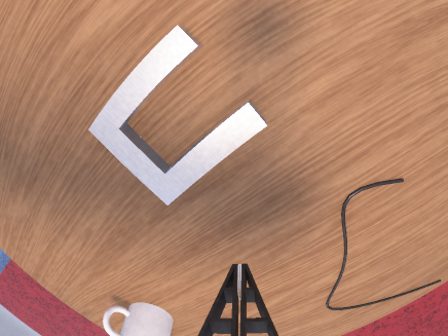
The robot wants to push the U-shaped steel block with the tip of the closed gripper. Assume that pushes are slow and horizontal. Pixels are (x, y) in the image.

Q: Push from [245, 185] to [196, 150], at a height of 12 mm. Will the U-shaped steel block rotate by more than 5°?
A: No
